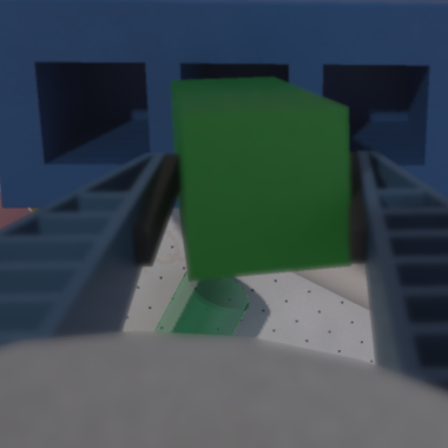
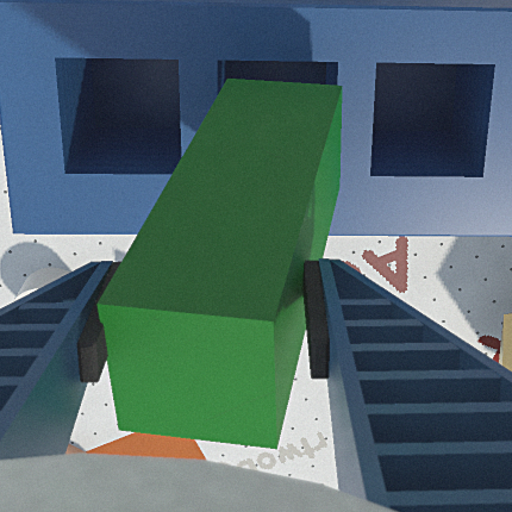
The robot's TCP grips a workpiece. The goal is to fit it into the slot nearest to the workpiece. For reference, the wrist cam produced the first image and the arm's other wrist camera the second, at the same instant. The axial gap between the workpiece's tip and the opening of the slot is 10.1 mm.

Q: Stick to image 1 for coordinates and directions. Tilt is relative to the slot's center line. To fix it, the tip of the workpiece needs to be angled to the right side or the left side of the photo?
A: It needs to be angled to the right side.
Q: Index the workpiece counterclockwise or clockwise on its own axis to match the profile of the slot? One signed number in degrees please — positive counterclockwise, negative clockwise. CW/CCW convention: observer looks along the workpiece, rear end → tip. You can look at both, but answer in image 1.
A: -1
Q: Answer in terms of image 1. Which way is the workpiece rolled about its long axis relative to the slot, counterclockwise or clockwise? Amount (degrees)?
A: Counterclockwise, 1°
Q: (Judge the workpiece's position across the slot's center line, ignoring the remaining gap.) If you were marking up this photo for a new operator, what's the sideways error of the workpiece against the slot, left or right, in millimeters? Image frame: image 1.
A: Left, 1.4 mm
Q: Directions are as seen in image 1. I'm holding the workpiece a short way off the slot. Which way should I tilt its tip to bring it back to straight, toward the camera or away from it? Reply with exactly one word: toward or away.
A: toward
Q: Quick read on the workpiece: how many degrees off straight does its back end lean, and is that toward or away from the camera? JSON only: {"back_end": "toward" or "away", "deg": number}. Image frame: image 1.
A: {"back_end": "toward", "deg": 14}
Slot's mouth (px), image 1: (235, 115)
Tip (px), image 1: (224, 129)
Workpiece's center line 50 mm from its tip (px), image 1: (252, 169)
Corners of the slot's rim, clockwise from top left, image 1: (180, 63), (288, 64), (289, 165), (184, 164)
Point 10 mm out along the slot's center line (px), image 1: (231, 128)
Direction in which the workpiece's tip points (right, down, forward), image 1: [-0.24, -0.10, 0.97]
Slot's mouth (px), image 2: (277, 119)
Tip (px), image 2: (285, 134)
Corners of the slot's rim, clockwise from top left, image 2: (217, 60), (338, 61), (334, 176), (218, 175)
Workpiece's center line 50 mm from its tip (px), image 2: (224, 291)
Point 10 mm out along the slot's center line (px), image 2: (277, 133)
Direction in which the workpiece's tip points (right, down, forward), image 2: [0.15, -0.53, 0.83]
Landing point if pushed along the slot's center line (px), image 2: (284, 119)
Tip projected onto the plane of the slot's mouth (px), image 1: (229, 115)
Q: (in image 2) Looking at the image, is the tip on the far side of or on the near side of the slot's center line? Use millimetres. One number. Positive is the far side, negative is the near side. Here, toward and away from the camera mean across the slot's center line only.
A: +0.1
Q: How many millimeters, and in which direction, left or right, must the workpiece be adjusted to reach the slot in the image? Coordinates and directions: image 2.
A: 1.5 mm, left
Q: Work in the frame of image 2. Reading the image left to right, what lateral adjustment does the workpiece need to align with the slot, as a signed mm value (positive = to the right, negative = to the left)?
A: -1.5 mm
